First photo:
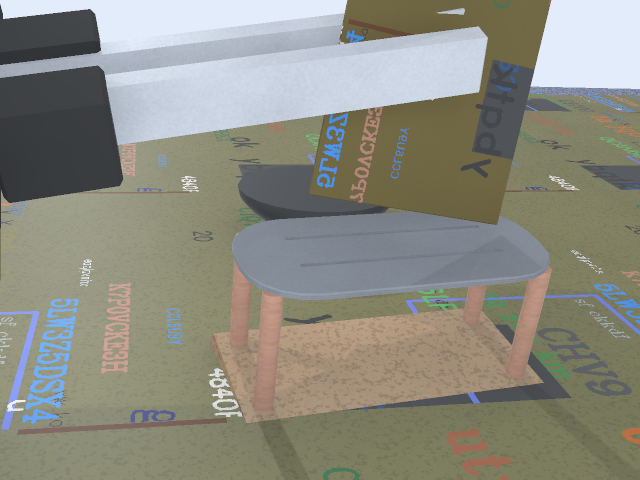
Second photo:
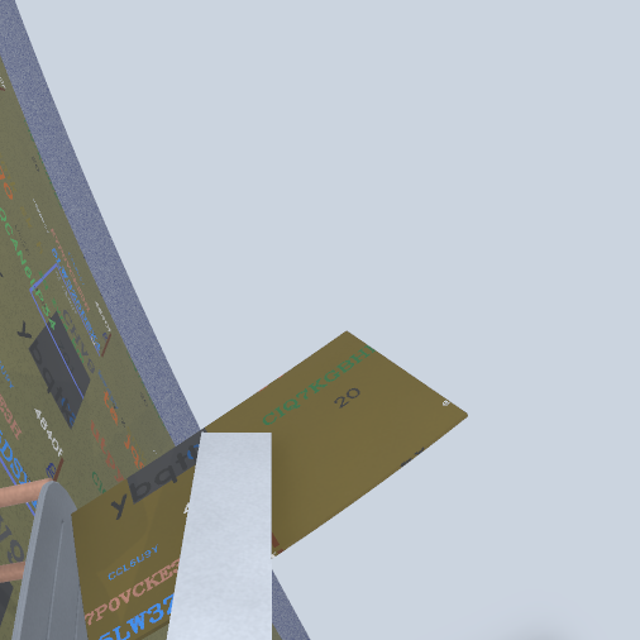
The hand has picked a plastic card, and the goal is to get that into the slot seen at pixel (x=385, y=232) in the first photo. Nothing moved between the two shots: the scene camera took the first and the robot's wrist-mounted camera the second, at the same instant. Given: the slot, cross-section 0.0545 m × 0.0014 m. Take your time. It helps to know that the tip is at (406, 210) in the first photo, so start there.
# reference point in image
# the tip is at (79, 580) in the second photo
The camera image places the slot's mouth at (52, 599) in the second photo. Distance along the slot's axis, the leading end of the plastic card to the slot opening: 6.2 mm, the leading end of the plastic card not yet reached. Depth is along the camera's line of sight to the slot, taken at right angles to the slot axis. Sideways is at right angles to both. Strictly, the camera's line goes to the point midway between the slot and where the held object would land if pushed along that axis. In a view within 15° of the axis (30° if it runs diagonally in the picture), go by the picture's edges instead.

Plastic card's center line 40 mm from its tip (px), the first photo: (441, 54)
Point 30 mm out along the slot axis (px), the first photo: (402, 123)
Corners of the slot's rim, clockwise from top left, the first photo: (288, 237), (474, 225), (476, 227), (289, 240)
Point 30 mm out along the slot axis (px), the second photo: (182, 573)
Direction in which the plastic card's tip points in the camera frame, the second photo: [-0.82, 0.54, -0.17]
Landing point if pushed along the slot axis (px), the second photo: (54, 584)
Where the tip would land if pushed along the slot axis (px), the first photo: (402, 231)
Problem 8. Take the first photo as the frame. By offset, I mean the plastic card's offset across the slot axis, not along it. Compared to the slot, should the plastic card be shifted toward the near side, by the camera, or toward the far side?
Toward the near side, 2.0 mm.
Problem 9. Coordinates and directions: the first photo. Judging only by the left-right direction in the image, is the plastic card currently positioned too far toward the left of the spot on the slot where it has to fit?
No
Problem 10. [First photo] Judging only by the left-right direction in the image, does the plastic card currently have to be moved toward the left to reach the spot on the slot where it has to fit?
Yes
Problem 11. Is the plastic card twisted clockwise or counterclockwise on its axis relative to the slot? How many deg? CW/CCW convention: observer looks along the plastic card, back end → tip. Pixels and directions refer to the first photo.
Clockwise, 2 degrees
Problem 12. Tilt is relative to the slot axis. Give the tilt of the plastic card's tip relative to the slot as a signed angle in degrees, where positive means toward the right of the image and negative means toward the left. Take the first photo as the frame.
-3°
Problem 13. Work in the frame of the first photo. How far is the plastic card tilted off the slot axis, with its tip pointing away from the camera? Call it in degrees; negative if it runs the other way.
-19
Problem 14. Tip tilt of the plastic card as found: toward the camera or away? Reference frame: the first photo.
As found, the tip is tilted 19° toward the camera.
